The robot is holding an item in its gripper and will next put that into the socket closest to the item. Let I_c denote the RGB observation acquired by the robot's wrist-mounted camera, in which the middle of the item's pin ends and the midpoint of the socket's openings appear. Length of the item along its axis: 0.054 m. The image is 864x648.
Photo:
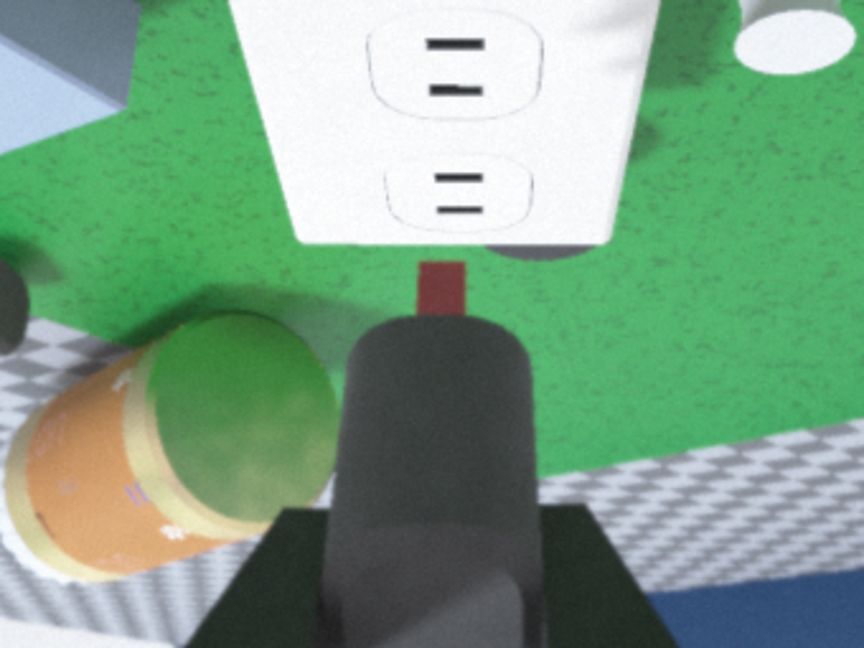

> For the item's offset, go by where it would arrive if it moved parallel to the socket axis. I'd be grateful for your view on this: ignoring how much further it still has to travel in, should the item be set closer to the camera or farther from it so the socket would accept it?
closer

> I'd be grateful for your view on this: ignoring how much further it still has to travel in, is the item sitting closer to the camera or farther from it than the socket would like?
farther

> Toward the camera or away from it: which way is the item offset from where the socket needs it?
Away

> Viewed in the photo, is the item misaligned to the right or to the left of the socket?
Left

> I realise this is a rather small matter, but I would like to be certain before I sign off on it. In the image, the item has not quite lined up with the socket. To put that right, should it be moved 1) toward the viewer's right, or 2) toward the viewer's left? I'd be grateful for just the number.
1

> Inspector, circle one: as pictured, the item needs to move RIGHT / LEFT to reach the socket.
Right

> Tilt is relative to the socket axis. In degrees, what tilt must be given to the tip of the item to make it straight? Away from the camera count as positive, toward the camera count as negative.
-28°
